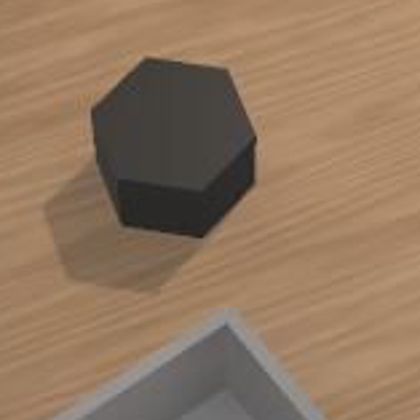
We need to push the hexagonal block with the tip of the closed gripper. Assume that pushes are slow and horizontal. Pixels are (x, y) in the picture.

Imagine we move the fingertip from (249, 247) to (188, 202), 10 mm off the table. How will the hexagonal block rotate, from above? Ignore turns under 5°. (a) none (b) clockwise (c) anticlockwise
b
